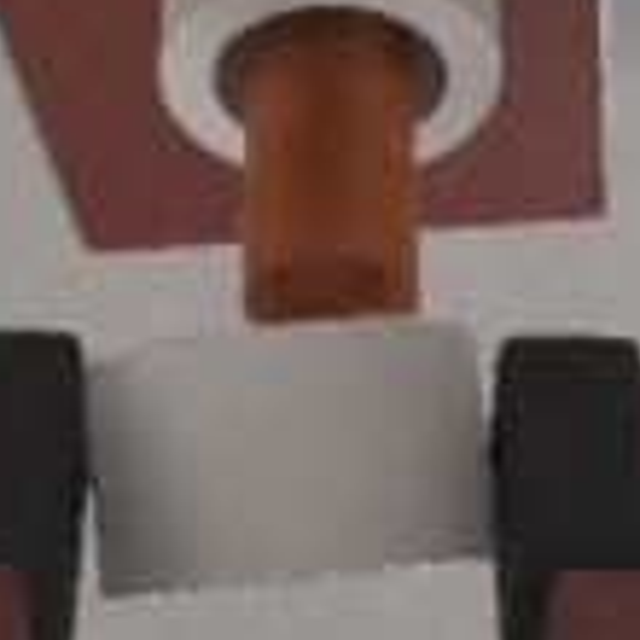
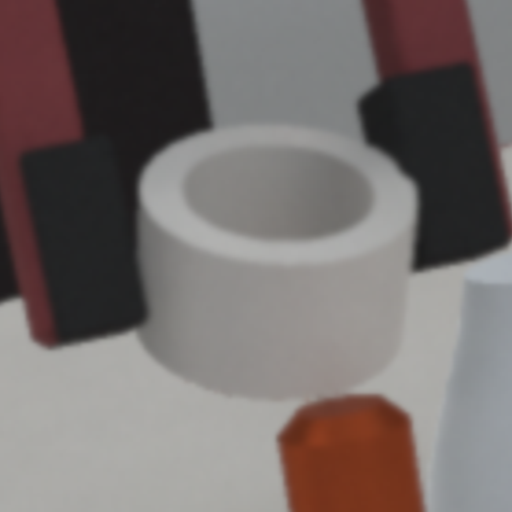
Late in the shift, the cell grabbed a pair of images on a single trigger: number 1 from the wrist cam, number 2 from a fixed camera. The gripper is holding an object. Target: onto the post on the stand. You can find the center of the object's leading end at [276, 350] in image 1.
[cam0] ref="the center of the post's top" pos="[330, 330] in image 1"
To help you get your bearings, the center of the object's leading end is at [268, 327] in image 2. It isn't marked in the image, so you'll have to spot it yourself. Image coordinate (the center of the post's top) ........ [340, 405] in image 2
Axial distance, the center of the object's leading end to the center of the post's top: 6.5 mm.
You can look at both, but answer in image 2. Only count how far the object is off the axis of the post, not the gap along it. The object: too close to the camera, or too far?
Too far
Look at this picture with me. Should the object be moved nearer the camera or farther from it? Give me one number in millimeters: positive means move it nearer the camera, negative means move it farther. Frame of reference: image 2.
+7 mm
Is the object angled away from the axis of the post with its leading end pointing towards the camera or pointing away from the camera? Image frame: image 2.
Away
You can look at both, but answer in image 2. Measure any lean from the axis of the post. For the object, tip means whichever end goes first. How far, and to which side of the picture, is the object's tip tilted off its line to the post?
11.6° to the left
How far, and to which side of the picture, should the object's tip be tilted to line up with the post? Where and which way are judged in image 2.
11.6° to the right
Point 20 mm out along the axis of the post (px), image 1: [330, 609]
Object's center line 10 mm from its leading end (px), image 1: [294, 513]
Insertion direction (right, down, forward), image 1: [0.01, -0.84, 0.54]
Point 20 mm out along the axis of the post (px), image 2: [304, 183]
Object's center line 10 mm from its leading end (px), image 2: [275, 232]
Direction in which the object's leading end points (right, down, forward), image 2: [0.00, 0.81, 0.58]
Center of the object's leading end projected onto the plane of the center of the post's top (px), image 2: [279, 397]
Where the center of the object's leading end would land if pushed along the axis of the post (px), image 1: [278, 261]
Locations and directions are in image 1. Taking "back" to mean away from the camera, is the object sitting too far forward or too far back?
too far forward
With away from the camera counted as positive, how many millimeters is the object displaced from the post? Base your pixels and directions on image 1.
-8 mm
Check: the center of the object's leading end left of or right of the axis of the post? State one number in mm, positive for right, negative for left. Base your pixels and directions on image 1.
-3
